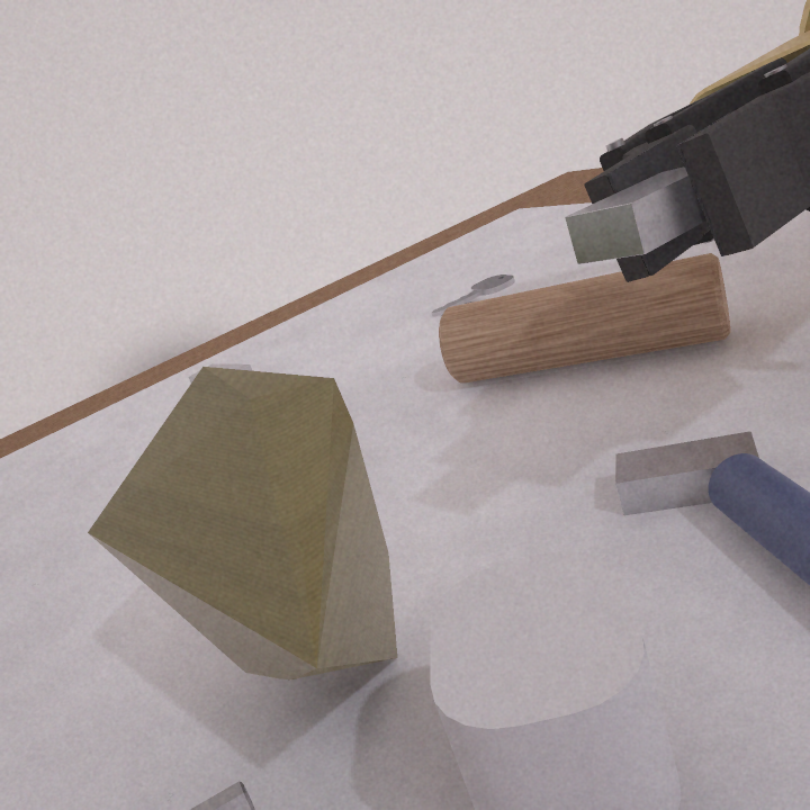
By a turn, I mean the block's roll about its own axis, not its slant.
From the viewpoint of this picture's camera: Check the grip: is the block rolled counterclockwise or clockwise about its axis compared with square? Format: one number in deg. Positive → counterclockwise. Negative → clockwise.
-7
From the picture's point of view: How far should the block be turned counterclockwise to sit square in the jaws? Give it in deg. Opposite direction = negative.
7
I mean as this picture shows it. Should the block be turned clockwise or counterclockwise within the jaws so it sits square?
Counterclockwise
